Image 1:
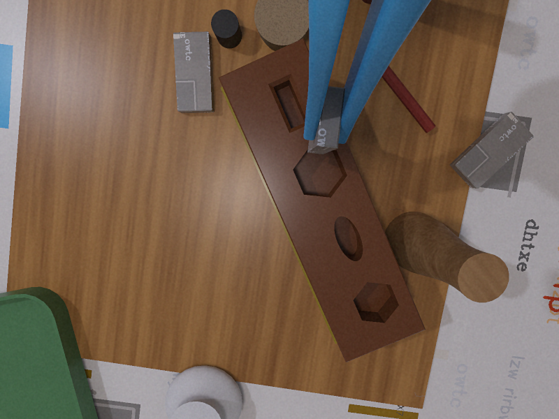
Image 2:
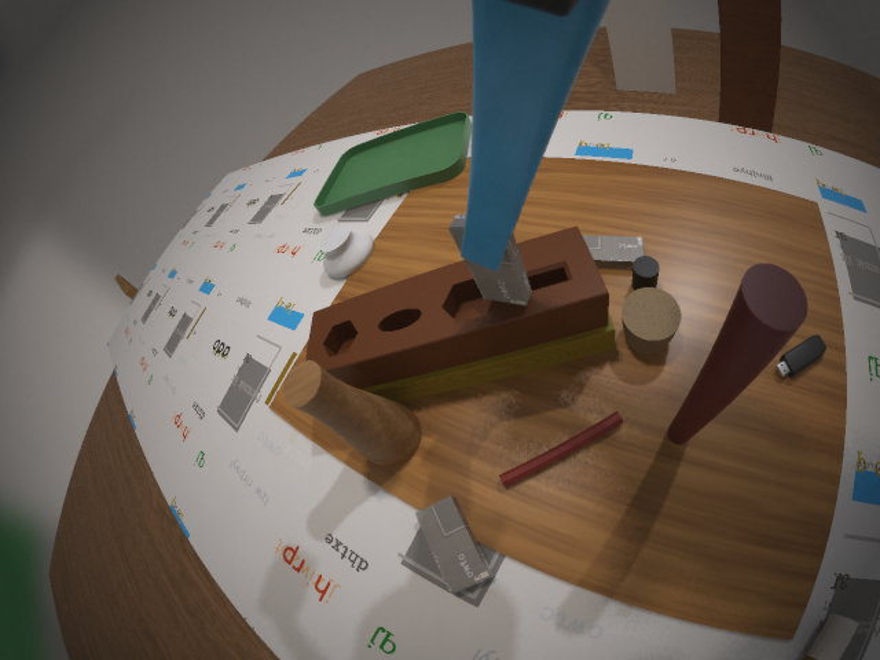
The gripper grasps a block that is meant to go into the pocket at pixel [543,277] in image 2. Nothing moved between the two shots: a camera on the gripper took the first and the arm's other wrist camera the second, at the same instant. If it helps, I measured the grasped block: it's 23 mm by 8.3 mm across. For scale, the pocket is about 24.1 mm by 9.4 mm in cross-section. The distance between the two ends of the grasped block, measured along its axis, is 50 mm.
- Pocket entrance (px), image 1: (290, 103)
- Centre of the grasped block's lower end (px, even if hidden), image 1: (317, 131)
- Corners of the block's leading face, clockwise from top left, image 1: (313, 110), (326, 111), (321, 153), (308, 151)
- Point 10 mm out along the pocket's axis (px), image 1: (290, 99)
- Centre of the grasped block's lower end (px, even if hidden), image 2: (507, 296)
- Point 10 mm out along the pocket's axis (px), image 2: (540, 264)
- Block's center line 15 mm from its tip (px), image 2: (500, 277)
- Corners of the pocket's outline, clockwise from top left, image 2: (518, 277), (563, 264), (568, 277), (522, 290)
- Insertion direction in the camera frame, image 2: [0.38, 0.50, 0.78]
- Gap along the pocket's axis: 2.4 mm
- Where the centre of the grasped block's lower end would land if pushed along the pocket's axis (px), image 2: (508, 298)
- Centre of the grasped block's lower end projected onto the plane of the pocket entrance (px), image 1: (317, 132)
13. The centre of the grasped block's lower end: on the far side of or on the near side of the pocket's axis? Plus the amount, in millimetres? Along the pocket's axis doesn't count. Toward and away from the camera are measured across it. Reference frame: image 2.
Near side, 6.6 mm
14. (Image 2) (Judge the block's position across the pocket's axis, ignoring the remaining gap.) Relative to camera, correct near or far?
Far
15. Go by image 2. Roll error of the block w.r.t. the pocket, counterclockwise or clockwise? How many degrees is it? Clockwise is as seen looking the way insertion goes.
Clockwise, 30 degrees
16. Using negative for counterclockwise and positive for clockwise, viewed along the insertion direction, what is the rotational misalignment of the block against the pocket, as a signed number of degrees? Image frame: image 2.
+30°
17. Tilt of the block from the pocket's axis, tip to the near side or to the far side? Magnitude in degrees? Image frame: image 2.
0 degrees
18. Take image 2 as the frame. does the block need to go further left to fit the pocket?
no
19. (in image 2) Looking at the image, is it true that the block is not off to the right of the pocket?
Yes
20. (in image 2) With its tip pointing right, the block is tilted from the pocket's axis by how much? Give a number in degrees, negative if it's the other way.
0
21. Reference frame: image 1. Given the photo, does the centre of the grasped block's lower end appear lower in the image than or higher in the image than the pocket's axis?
Lower
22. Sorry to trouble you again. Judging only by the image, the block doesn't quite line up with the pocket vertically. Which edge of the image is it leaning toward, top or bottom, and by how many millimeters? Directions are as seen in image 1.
Bottom, 15.1 mm
